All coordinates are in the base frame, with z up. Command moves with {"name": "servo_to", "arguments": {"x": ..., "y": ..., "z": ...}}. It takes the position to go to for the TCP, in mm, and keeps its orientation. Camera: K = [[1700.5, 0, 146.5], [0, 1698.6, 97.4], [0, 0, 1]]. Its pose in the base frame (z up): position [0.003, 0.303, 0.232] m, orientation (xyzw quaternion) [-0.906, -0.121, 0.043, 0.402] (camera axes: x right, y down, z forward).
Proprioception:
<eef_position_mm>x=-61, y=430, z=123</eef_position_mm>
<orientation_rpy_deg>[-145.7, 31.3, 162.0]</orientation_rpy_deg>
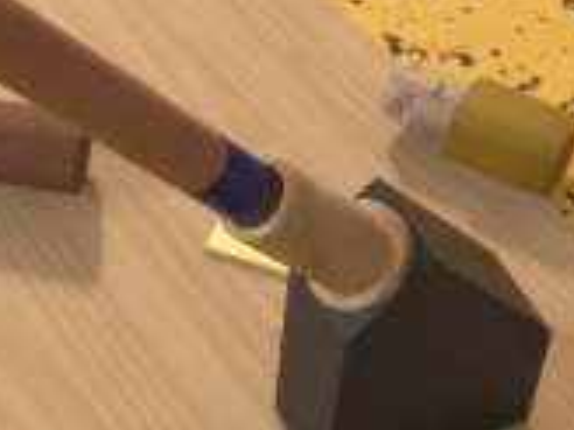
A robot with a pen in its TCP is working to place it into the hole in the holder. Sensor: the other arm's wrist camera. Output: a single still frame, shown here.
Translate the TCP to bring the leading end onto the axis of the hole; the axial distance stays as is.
{"name": "servo_to", "arguments": {"x": -61, "y": 430, "z": 123}}
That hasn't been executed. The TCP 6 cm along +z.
{"name": "servo_to", "arguments": {"x": -61, "y": 430, "z": 183}}
